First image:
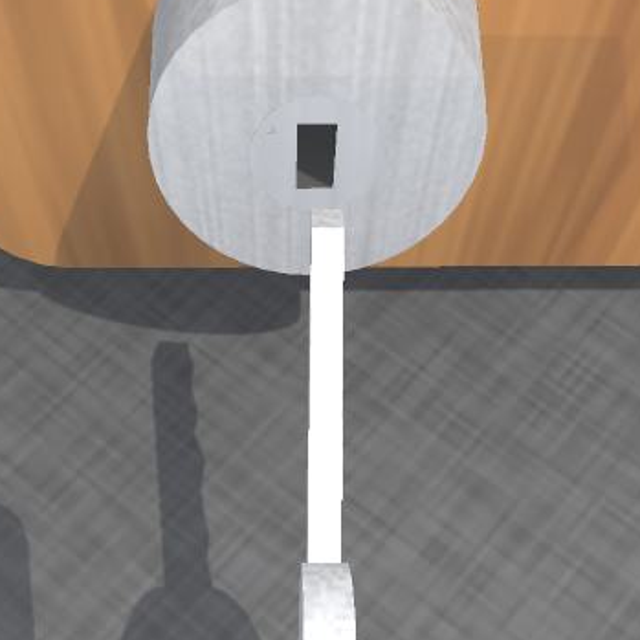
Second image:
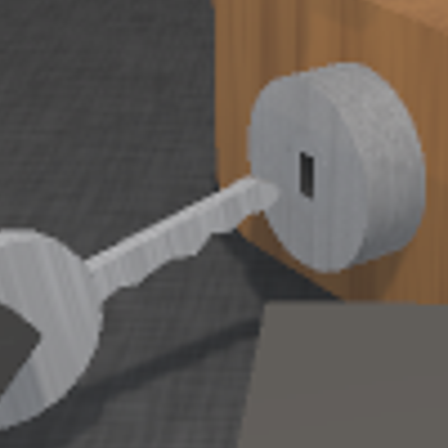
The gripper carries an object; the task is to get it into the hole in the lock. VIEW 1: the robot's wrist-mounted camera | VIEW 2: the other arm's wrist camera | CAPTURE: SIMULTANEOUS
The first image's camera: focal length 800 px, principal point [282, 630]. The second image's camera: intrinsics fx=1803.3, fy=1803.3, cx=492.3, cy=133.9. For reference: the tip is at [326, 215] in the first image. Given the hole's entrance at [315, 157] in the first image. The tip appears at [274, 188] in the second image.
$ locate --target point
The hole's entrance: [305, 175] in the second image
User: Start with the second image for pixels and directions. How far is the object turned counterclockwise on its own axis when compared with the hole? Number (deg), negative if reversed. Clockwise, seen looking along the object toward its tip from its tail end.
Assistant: 0
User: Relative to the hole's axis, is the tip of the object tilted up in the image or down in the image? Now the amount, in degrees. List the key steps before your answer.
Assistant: Tip at [274, 188]
30 mm back along its center line: [98, 280]
If it were straight, that would be at [94, 241]
The difference has a component of 39.3 px down in the image
At about 7.25 px/mm, that's 39.3 / 7.25 = 5.4 mm
Its tail end leans asin(5.4 / 30) = 10° that way, so its tip points up in the image
Final answer: up, 10°
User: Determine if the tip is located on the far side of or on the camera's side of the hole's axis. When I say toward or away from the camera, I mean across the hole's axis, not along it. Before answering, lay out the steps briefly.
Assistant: The second image: tip at [274, 188], hole at [305, 175]
The first image: tip at [326, 215], hole at [315, 157]
Let g be the gap along the axis, d the offset away from the second image's camera, and s the offset downward in the second image
s ≈ 0.5 mm
In the second image it looks 5.0 mm out along the axis: 0.84 g + 0.54 d = 5.0
In the first image it looks 0.8 mm across the axis (right is positive): -0.9 d + 0.44 s = 0.8
Solving: g = 6.4 mm, d = -0.6 mm
Final answer: camera's side
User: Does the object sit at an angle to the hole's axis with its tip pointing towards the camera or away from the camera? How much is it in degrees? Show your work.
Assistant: If it were straight, the object would be seen about 58° from end-on
It's seen about 66° from end-on
Its tail end leans 66 - 58 = 8° away from the camera, so its tip points towards the camera
Final answer: towards, 8°
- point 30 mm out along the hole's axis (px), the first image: [321, 454]
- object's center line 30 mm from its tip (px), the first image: [322, 550]
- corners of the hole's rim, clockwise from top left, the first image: [297, 123], [337, 123], [332, 188], [296, 188]
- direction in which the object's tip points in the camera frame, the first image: [0.01, -1.00, 0.07]
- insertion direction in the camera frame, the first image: [0.00, -0.96, 0.28]
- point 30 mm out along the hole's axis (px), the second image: [131, 226]
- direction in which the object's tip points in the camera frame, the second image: [0.75, -0.41, 0.52]
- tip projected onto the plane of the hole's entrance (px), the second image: [309, 177]
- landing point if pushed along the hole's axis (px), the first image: [325, 158]
